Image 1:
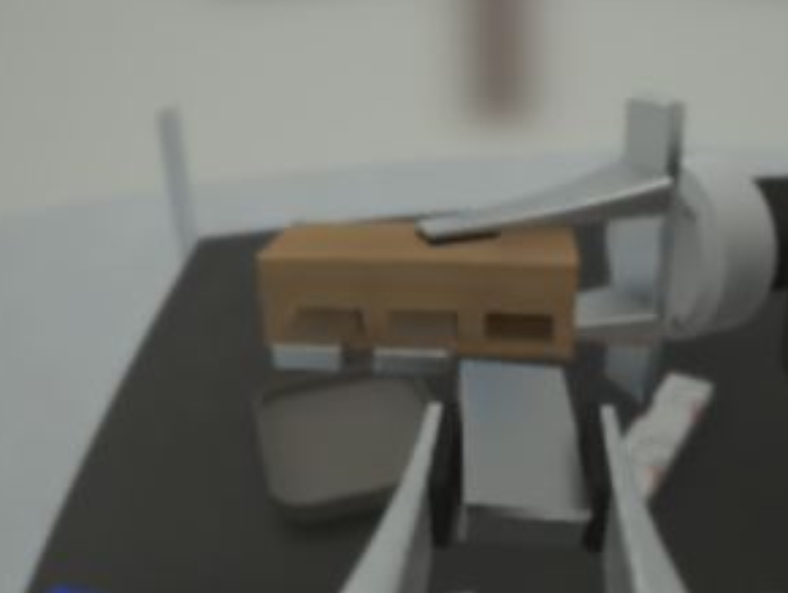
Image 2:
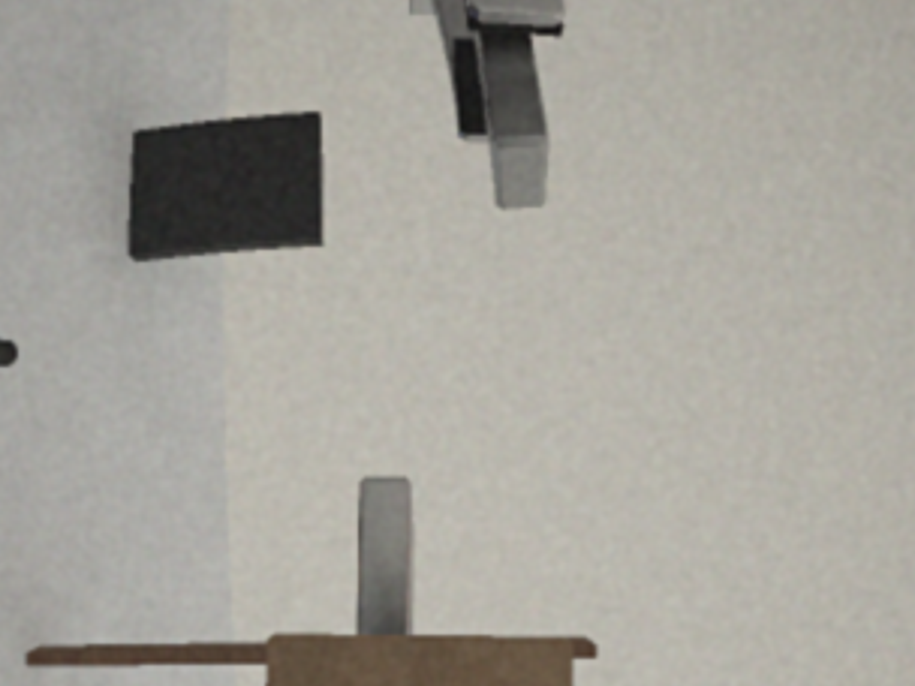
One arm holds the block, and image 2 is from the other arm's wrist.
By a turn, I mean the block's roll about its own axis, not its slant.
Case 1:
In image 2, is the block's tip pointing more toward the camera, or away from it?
Toward
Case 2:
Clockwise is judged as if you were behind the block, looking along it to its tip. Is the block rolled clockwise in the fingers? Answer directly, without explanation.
Yes
